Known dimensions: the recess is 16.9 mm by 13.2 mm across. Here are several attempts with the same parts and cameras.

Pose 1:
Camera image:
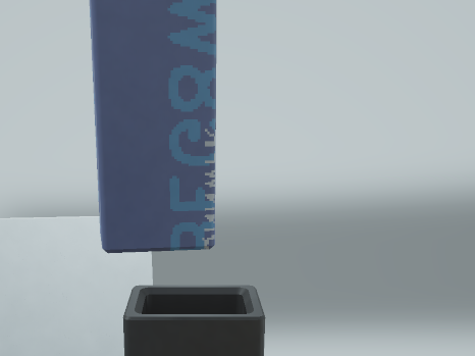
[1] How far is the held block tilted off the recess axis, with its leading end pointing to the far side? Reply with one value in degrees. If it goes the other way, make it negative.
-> 0.2
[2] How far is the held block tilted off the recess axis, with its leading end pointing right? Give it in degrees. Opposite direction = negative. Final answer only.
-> 0.1
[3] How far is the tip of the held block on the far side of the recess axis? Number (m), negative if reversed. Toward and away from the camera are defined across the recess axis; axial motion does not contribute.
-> -0.006
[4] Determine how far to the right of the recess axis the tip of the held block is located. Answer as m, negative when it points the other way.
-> -0.006
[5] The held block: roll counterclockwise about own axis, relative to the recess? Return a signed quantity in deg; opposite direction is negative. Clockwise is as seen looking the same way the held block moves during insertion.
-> 9.3

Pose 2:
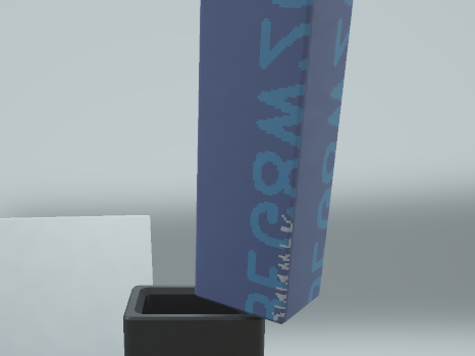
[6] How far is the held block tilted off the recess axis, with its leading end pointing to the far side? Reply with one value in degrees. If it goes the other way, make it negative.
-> 9.4
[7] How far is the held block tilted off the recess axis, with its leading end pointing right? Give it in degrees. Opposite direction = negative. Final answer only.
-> -1.4
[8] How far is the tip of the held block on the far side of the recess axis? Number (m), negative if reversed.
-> -0.003
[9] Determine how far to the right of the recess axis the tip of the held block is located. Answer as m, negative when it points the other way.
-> 0.010
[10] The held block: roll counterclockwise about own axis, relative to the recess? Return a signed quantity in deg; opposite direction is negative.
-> -35.1

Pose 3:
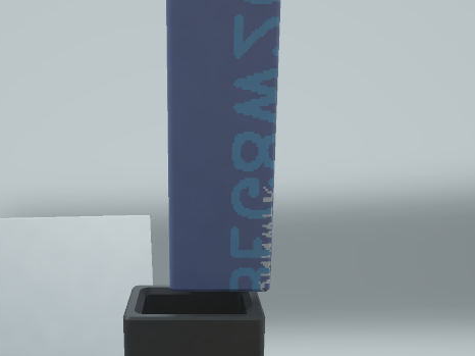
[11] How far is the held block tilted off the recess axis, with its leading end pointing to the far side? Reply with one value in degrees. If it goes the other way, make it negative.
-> 0.0
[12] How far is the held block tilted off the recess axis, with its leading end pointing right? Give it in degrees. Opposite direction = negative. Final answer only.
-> 0.0
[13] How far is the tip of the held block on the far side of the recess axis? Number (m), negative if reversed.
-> 0.003
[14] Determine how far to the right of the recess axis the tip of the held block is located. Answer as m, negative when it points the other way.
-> 0.004
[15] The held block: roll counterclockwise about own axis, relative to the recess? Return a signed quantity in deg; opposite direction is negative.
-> -0.2

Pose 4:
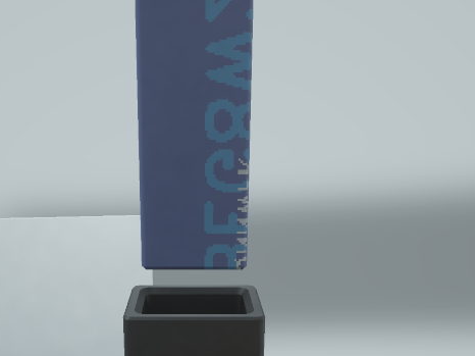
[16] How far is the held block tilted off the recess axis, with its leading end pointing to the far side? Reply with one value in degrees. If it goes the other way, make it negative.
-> 0.0
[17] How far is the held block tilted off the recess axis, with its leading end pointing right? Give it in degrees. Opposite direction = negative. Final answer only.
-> 0.0
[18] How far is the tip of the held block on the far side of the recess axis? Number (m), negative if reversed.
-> 0.000
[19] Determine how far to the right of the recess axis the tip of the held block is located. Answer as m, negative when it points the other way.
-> 0.000
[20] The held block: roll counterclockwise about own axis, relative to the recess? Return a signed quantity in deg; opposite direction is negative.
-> 0.0

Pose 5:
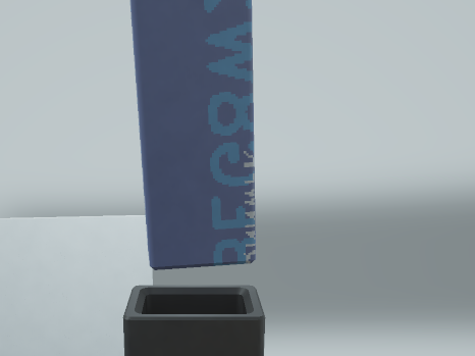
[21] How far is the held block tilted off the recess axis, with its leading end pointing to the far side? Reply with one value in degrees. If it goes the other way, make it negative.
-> 1.7
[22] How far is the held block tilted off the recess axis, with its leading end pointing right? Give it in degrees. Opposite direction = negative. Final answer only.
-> 2.7
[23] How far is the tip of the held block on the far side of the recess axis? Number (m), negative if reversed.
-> -0.001
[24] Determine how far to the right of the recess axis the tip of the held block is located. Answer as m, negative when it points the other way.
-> 0.001
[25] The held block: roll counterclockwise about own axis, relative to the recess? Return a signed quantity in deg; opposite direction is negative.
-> 5.3

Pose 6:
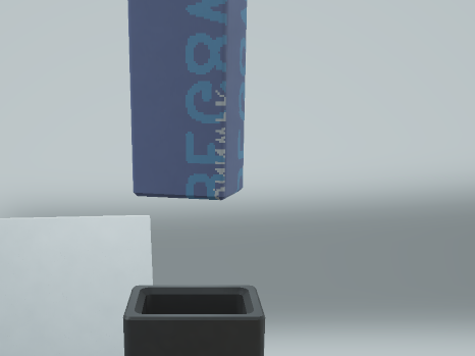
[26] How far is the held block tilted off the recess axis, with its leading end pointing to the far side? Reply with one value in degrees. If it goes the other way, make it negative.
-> 0.0
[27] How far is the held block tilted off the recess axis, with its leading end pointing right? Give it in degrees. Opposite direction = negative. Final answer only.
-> 0.0
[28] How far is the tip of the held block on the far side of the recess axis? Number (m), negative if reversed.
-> 0.010
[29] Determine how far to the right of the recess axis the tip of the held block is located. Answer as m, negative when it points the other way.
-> -0.001
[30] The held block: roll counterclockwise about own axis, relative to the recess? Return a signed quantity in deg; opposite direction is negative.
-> -18.1
